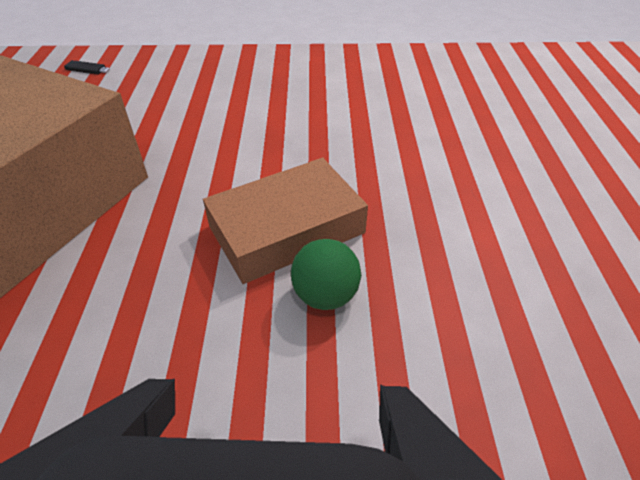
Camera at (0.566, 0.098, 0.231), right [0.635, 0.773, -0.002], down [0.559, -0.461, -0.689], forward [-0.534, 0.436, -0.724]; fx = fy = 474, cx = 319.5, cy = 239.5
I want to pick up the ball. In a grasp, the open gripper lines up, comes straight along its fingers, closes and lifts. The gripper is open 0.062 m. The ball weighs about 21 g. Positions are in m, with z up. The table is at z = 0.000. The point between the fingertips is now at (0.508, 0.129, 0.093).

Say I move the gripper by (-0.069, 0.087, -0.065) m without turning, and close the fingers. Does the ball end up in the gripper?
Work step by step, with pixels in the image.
Open fingertips: (283, 265) and (394, 268)
Their height above the table: 0.028 m
Way in: clear.
The fingers overlap it by 0.015 m from their tips.
Width at the pads: 0.038 m
Once gripped, the pads press on it about 15° from head-on.
Weight: about 21 g
Center of mass: (326, 274)
The pads can hold that.
Answer: Yes.

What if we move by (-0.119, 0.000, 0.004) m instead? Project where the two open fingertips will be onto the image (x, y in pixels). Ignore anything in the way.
(43, 189) and (185, 192)

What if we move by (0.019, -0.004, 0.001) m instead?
(192, 454) and (416, 462)
